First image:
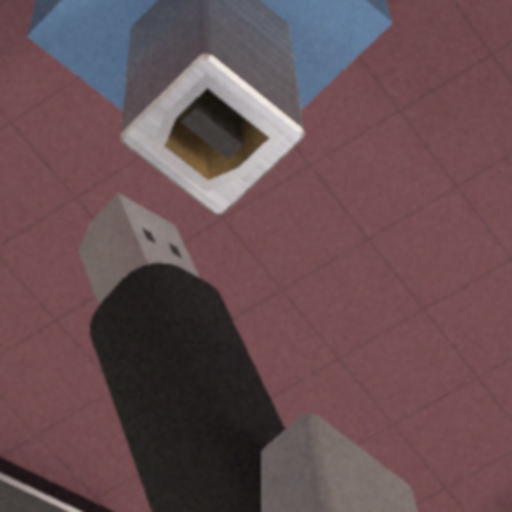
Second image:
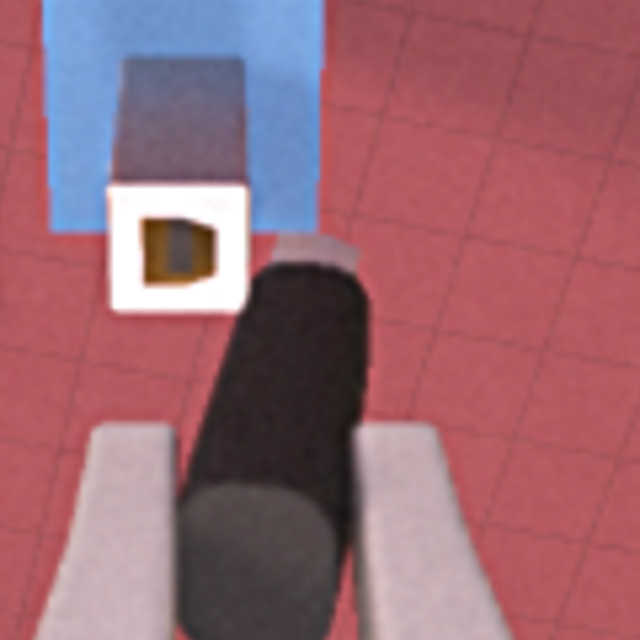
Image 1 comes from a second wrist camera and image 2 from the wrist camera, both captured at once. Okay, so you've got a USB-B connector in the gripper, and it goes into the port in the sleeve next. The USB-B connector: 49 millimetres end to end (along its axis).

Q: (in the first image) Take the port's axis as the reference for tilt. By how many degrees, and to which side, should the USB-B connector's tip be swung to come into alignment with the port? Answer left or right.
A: 17 degrees, right

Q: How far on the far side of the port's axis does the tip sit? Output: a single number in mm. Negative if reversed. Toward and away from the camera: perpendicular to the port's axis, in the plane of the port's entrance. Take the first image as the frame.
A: 9.5

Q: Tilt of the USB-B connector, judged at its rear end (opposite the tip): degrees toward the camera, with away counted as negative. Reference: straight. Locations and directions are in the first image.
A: -4°

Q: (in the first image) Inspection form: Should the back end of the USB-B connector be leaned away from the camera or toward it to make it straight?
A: The back end should be leaned 4° toward the camera.

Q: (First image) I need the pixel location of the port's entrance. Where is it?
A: [212, 138]

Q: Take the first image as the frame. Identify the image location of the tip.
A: [122, 234]

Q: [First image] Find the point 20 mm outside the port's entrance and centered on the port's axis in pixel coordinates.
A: [215, 258]

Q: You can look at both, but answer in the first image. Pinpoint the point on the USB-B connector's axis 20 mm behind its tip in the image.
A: [180, 374]

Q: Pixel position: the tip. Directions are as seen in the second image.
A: [318, 275]

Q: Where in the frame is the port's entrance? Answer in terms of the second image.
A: [178, 251]

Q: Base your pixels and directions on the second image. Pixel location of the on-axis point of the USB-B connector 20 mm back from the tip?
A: [297, 370]

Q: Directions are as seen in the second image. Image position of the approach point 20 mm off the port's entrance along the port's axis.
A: [174, 403]

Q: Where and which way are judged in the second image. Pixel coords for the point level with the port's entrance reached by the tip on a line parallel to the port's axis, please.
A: [316, 255]

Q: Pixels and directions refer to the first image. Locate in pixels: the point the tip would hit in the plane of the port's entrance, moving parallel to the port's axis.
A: [123, 218]

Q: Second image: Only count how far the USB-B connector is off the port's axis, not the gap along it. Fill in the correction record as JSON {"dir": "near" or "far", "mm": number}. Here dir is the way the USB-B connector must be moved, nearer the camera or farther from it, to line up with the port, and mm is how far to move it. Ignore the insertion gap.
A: {"dir": "near", "mm": 0.9}

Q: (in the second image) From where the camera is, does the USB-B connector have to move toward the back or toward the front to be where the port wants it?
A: front
